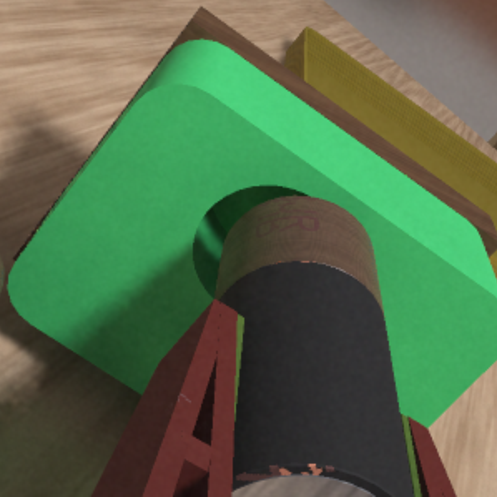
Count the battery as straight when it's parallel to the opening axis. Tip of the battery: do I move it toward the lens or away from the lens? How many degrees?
Away from the lens, 3°

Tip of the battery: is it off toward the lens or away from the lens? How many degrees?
Toward the lens, 3°

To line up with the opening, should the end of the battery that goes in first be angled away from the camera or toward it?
away

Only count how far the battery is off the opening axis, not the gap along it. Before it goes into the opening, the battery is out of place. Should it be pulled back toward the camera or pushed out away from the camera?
Pushed out

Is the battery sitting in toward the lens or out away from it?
in

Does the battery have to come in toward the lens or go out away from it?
out

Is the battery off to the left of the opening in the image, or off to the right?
It's off to the right.

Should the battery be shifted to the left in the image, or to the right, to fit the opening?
It should be shifted to the left.

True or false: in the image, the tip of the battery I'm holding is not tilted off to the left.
False

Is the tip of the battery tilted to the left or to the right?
The tip is tilted to the left.
